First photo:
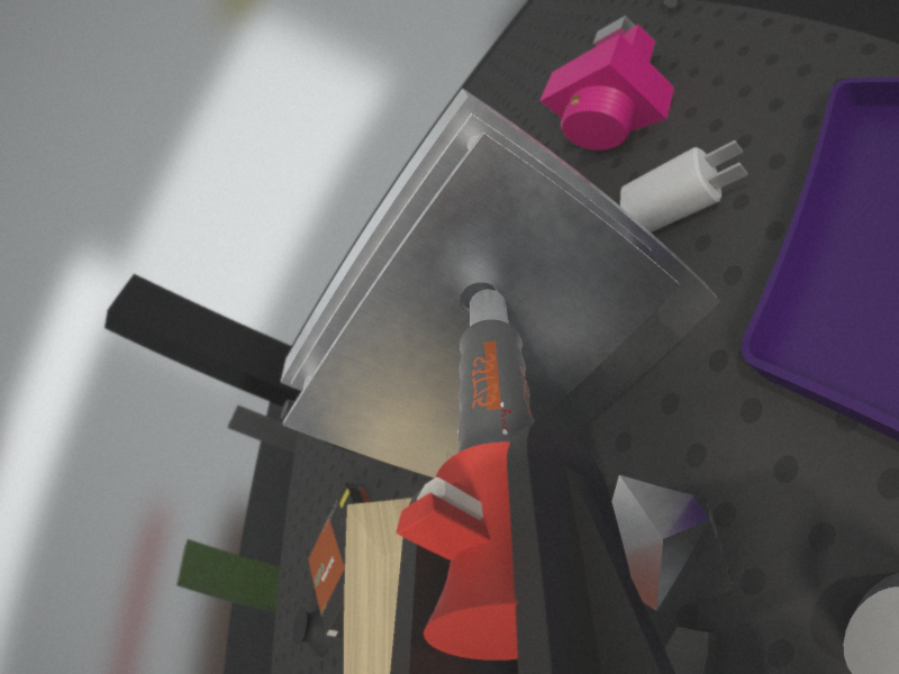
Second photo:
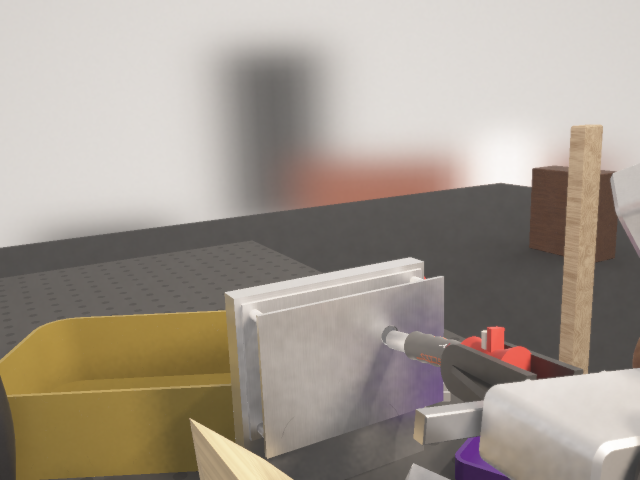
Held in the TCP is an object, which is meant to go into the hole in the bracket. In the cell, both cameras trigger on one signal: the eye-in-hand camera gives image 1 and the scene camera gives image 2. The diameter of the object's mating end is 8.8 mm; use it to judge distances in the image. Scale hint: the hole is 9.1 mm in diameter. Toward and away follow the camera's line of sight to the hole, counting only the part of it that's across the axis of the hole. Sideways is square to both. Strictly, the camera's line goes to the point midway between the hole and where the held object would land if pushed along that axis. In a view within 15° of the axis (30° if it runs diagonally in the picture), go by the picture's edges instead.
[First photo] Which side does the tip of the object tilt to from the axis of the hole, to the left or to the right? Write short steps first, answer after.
Tip at (487, 304)
50 mm back along its center line: (498, 461)
If it were straight, that would be at (532, 478)
The difference has a component of 28.8 px to the left
At about 6.16 px/mm, that's 28.8 / 6.16 = 4.7 mm
Its back end leans asin(4.7 / 50) = 5° that way, so its tip points to the right
=> right

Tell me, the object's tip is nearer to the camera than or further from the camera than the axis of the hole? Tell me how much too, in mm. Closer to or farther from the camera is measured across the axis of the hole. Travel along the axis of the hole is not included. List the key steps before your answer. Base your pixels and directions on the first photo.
The first photo: tip at (487, 304), hole at (479, 299)
The second photo: tip at (392, 339), hole at (389, 335)
Let g be the gap along the axis, d the offset away from the first photo's camera, and s the offset to the right in the first photo
s ≈ 1.6 mm
In the first photo it looks 1.6 mm out along the axis: 0.59 g + 0.81 d - 0.01 s = 1.6
In the second photo it looks 1.1 mm across the axis (down is positive): 0.99 d + 0.11 s = 1.1
Solving: g = 1.5 mm, d = 0.9 mm
=> 0.9 mm further

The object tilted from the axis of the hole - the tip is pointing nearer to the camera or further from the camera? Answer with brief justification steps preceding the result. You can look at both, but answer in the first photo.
Tip at (487, 304)
50 mm back along its center line: (498, 461)
If it were straight, that would be at (532, 478)
The difference has a component of 21.5 px nearer to the camera
At about 3.34 px/mm, that's 21.5 / 3.34 = 6.4 mm
Its back end leans asin(6.4 / 50) = 7° that way, so its tip points further from the camera
=> further

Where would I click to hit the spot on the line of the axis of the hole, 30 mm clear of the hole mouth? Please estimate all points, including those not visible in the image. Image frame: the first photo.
(500, 387)

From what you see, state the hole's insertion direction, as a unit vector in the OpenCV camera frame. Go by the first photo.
[-0.09, -0.63, 0.77]

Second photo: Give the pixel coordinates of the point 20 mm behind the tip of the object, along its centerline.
(418, 346)

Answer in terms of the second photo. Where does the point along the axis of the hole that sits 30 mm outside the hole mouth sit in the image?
(429, 356)

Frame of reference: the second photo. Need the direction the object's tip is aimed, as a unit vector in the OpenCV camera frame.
[-0.48, -0.02, 0.87]

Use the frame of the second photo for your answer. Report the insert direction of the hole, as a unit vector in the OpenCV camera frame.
[-0.48, -0.18, 0.86]

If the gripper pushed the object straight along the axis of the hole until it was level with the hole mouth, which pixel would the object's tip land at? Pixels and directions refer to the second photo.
(391, 338)

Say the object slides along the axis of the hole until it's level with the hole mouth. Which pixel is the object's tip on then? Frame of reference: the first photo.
(486, 301)

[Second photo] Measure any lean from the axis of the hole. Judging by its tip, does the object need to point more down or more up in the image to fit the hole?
up

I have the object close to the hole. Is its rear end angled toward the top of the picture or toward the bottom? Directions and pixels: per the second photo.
Top
